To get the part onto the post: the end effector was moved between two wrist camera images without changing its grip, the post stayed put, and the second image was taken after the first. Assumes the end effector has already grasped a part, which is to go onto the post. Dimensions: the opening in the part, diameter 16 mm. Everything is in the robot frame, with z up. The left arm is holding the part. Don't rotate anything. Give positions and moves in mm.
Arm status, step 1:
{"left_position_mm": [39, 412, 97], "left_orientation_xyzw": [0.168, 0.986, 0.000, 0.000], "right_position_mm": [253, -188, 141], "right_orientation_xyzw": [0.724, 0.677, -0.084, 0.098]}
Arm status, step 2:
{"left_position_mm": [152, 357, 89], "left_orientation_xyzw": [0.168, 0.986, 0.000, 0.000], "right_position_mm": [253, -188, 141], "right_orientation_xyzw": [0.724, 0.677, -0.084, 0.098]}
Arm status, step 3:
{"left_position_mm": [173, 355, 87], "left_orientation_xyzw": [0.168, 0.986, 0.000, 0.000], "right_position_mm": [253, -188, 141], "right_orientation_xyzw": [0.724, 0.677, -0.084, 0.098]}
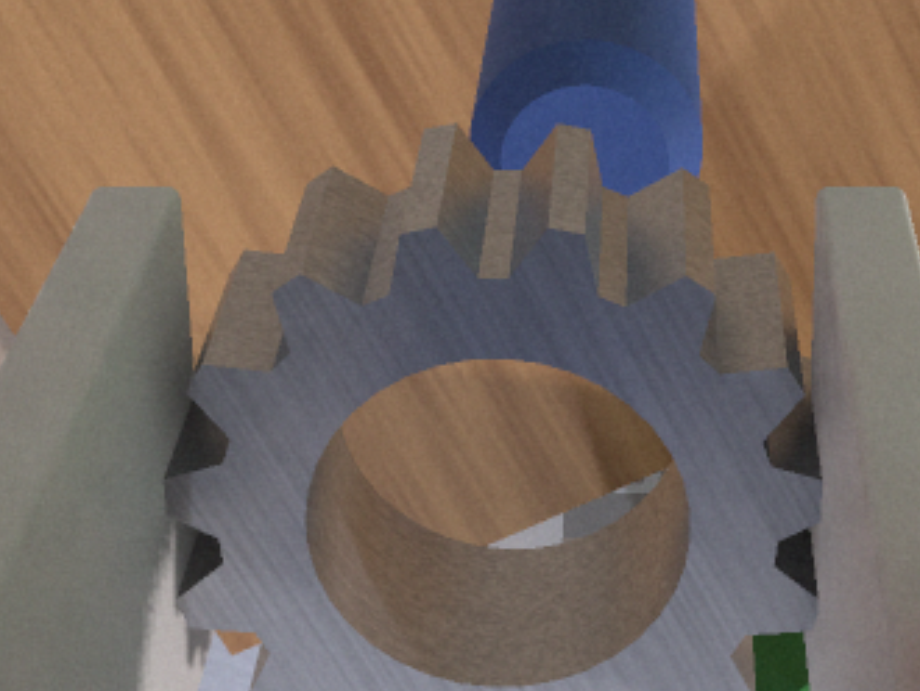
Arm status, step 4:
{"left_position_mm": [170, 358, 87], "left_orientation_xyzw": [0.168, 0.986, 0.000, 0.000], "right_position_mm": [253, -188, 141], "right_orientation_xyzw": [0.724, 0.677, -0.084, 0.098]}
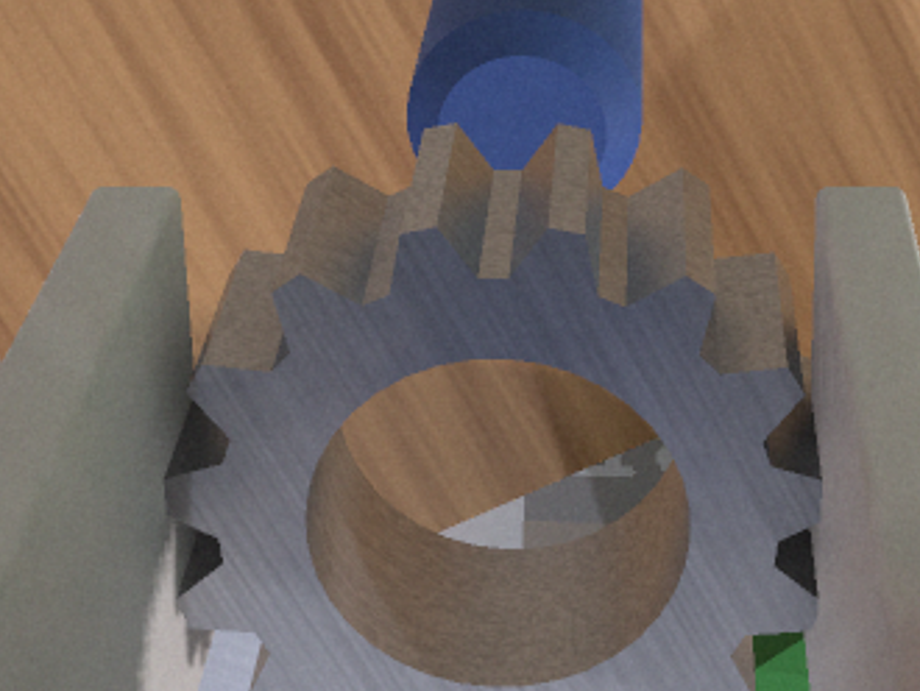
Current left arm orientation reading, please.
[0.168, 0.986, 0.000, 0.000]
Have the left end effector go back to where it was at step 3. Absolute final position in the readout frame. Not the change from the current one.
[173, 355, 87]
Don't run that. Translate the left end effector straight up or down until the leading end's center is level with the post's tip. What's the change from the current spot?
[0, 0, -27]
